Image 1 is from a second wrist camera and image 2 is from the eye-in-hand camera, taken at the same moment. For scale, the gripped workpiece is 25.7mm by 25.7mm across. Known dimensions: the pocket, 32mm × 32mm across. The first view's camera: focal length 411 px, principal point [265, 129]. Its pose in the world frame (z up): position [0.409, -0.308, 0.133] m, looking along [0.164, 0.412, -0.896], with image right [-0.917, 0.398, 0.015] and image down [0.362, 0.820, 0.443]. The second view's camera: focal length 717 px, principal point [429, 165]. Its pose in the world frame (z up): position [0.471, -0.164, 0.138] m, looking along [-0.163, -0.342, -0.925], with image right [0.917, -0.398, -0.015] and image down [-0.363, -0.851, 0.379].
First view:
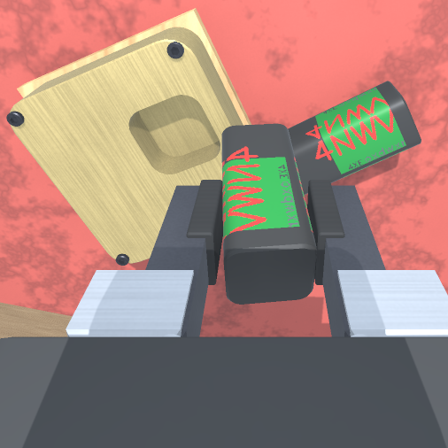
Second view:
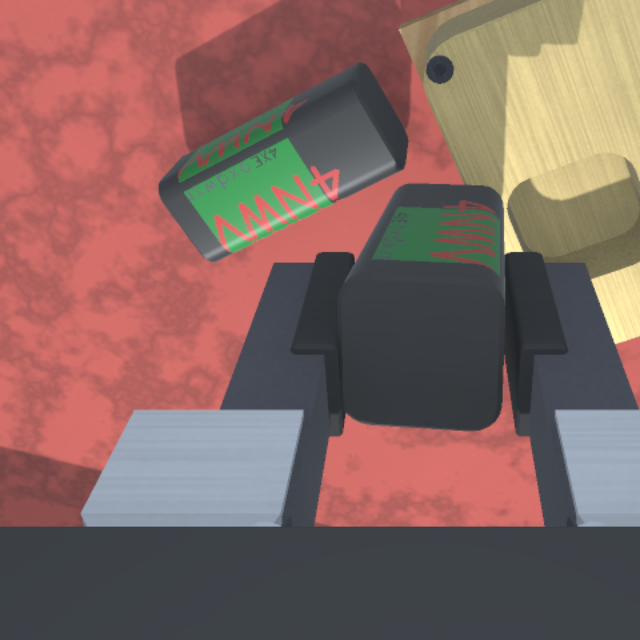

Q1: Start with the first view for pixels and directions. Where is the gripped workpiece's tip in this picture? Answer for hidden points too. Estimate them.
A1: [255, 150]

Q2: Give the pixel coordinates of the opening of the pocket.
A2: [175, 136]

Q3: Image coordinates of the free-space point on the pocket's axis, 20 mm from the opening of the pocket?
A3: [165, 161]

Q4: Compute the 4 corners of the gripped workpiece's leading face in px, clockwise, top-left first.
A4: [223, 126], [286, 123], [284, 171], [226, 174]

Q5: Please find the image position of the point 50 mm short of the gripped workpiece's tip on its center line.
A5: [268, 255]

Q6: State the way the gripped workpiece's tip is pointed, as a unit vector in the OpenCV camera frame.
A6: [-0.10, -0.58, 0.81]

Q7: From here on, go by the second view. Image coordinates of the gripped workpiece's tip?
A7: [446, 237]

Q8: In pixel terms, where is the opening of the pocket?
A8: [582, 222]

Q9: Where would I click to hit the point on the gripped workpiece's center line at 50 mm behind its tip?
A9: [424, 334]

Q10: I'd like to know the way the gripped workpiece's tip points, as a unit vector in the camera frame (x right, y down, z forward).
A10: [0.10, -0.22, 0.97]

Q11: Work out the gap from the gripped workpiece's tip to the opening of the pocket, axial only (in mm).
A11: 10.0 mm

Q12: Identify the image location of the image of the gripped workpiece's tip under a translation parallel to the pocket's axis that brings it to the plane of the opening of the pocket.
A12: [446, 218]

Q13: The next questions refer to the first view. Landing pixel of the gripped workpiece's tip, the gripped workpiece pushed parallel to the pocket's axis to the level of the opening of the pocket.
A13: [255, 138]

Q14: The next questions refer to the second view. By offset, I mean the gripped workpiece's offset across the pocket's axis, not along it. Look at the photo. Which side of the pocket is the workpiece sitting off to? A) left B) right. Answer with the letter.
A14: A

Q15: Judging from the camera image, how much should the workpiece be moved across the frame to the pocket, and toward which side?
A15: 32.0 mm toward the right

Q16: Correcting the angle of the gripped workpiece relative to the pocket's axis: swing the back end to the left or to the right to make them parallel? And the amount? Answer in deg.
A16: right, 2.4°

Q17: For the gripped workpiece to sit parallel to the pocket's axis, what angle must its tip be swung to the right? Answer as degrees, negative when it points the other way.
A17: -2.4

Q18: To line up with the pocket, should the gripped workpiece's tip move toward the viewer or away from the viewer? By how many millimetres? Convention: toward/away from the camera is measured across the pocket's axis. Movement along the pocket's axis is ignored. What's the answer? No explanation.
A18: away, 8.6 mm

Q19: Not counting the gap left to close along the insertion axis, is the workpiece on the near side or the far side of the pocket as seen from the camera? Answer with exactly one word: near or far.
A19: near

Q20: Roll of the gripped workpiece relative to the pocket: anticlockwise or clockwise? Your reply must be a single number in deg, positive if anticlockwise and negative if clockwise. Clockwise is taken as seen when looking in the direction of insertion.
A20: -22.6

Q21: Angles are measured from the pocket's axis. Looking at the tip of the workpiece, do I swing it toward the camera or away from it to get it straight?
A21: Toward

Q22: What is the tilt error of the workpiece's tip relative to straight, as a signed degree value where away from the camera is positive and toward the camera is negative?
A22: +10.4°

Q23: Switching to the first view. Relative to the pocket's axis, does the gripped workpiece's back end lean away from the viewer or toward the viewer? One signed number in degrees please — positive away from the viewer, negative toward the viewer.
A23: 8.3

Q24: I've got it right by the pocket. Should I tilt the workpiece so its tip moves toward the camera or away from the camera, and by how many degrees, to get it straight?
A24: Tip away from the camera, 8.3°

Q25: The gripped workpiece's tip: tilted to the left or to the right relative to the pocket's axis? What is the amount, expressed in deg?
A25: left, 6.7°

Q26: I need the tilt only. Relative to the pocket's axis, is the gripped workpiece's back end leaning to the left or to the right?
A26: right
